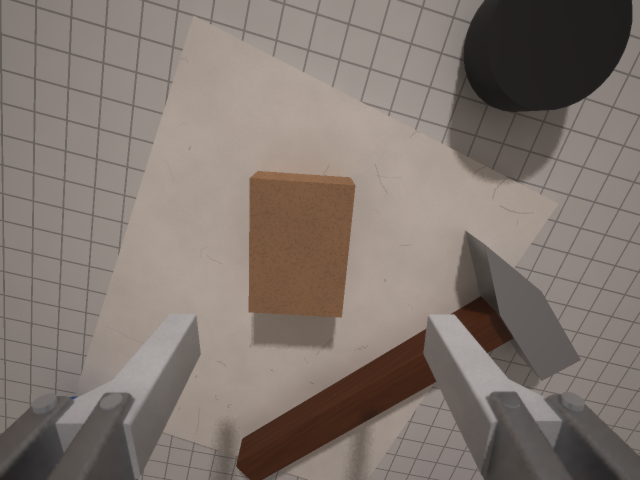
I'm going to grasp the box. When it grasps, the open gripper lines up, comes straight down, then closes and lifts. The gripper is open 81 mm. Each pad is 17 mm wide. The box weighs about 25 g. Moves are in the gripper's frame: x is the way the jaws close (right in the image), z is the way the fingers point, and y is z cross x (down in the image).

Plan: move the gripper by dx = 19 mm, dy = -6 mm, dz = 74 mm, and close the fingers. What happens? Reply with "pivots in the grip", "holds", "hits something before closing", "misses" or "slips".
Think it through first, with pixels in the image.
Open fingertips: (274, 248) and (421, 249)
Their height above the table: 17 mm
Way in: a finger hits the box at (256, 268).
Answer: hits something before closing
